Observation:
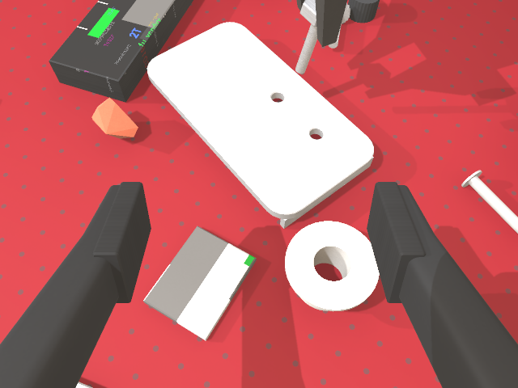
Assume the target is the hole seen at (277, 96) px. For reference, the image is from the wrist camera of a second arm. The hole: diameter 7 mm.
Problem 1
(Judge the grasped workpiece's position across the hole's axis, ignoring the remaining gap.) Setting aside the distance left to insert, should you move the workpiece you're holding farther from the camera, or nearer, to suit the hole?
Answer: Nearer

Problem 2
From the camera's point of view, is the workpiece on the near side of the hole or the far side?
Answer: The far side.

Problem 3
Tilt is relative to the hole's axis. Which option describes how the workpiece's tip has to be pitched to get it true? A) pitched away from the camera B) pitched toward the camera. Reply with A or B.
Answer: A

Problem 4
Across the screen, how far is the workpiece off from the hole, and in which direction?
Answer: 10.1 mm to the right

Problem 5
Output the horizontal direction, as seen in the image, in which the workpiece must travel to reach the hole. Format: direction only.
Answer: left

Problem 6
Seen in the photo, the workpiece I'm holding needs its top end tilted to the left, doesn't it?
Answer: Yes

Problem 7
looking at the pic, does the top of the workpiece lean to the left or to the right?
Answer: right

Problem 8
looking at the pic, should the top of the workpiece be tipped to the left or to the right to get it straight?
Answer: left
